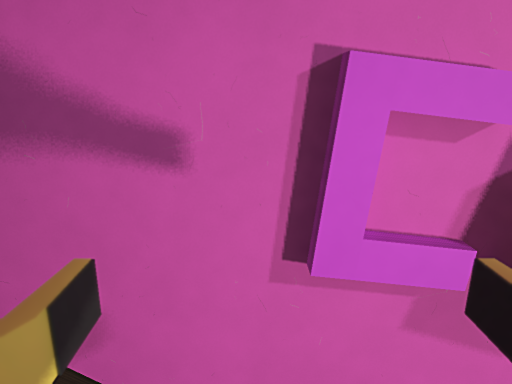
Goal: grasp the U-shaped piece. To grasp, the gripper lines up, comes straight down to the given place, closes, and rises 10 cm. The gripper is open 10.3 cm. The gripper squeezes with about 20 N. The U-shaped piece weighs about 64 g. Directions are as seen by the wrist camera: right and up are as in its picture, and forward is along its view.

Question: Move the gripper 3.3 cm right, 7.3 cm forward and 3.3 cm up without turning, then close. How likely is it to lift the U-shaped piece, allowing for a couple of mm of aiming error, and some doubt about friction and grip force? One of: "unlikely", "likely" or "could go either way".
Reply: could go either way
